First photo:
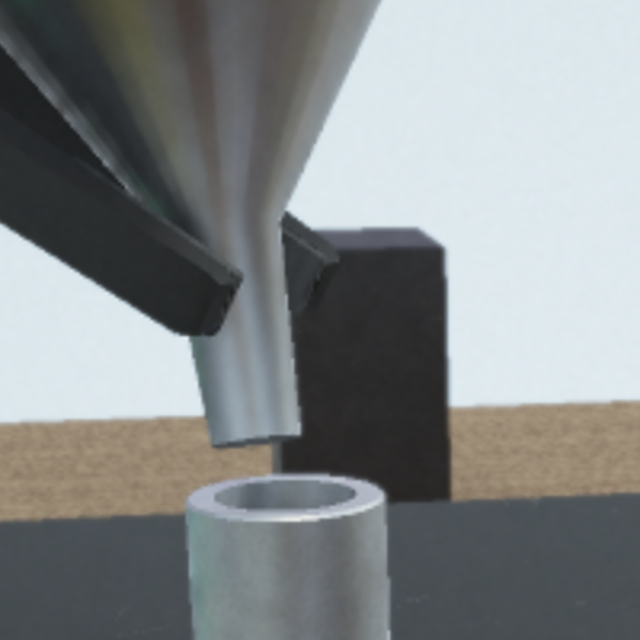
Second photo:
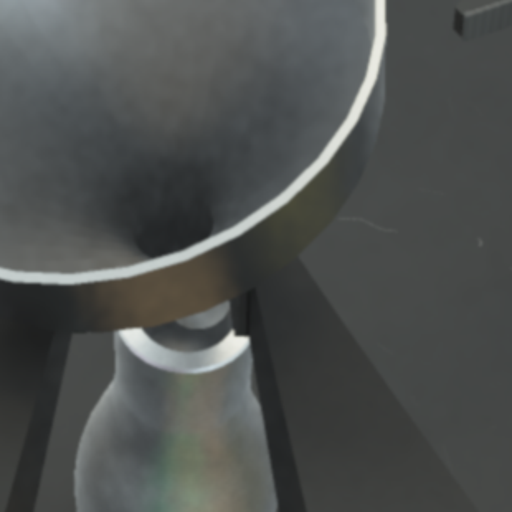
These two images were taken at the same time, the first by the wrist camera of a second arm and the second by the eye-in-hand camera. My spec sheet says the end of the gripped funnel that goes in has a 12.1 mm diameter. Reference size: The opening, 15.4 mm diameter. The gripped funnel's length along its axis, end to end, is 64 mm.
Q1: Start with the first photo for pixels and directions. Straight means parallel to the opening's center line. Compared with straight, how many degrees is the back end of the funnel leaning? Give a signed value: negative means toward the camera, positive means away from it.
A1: +16°
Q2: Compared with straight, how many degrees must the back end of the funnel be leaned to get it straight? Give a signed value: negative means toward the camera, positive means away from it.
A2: -16°
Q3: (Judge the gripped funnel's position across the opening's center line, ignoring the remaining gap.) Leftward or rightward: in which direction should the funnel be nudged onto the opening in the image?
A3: Rightward
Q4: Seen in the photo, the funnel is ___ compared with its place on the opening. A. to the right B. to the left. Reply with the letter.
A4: B
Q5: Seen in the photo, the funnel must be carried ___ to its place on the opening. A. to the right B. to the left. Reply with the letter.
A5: A
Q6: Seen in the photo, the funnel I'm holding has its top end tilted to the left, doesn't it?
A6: Yes
